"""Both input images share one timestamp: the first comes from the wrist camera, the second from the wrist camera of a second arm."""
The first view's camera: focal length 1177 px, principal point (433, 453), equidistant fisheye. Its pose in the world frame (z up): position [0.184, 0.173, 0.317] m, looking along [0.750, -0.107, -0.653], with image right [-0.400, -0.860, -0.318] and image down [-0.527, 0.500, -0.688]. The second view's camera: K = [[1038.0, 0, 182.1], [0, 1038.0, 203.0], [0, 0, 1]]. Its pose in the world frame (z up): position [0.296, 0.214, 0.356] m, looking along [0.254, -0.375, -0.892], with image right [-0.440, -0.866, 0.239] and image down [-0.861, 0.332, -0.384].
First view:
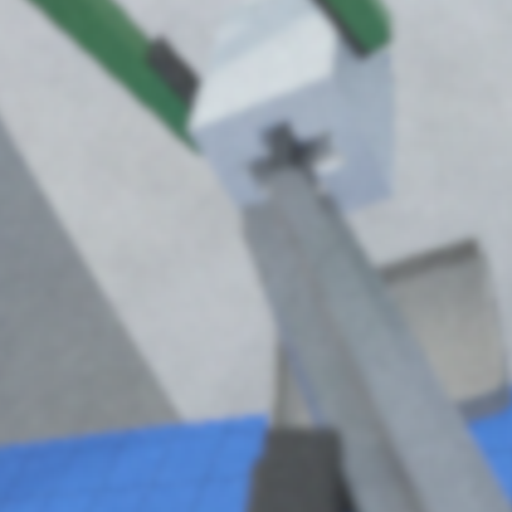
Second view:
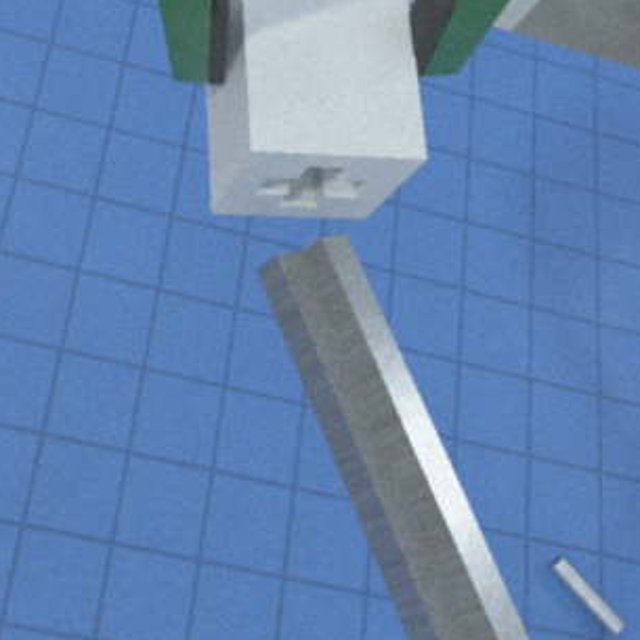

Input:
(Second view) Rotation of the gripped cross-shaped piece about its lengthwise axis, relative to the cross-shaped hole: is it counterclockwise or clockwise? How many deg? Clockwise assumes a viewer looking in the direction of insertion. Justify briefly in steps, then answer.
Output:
Across its tip, its midline runs from (273, 276) to (332, 233)
Matched to the cross-shaped hole, that would run from (288, 272) to (316, 236)
So it's rolled about 23° clockwise
Answer: clockwise, 23°
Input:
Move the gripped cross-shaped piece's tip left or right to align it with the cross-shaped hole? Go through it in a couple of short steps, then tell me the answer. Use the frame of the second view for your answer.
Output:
Tip at (301, 255), cross-shaped hole at (312, 188)
Gap along the axis ≈ 7.7 mm
Pushed straight in, it lands at (297, 193)
Its miss has a component of 15.7 px left
Scale that way ≈ 8.53 px/mm
Offset = 15.7 / 8.53 = 1.8 mm
Answer: right
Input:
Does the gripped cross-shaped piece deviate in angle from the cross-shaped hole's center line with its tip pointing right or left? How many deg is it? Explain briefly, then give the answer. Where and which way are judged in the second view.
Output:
Tip at (301, 255)
30 mm back along its center line: (410, 506)
If it were straight, that would be at (321, 525)
The difference has a component of 90.5 px right
At about 9.49 px/mm, that's 90.5 / 9.49 = 9.5 mm
Its rear end leans asin(9.5 / 30) = 18° that way, so its tip points left
Answer: left, 18°
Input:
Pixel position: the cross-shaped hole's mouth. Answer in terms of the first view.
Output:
(292, 163)
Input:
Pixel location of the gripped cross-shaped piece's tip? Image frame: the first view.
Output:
(285, 211)
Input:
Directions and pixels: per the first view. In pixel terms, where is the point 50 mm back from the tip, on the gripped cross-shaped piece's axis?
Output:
(387, 425)
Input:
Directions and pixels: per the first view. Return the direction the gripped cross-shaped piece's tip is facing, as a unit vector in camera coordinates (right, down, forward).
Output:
[-0.29, -0.55, 0.78]
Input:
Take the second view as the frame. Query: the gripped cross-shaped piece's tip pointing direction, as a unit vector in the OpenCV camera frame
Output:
[-0.35, -0.88, 0.33]
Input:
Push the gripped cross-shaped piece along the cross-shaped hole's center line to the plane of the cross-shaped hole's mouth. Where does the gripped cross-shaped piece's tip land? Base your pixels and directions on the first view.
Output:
(290, 178)
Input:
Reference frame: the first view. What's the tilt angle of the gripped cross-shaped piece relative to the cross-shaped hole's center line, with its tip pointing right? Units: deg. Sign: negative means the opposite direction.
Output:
-13
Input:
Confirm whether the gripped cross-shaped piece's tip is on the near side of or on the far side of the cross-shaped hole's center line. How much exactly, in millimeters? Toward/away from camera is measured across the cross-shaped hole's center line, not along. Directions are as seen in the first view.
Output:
far side, 2.4 mm
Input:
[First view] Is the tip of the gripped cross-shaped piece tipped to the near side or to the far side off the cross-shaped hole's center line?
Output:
far side
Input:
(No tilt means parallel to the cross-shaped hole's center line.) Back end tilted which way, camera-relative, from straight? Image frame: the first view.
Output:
Toward the camera.
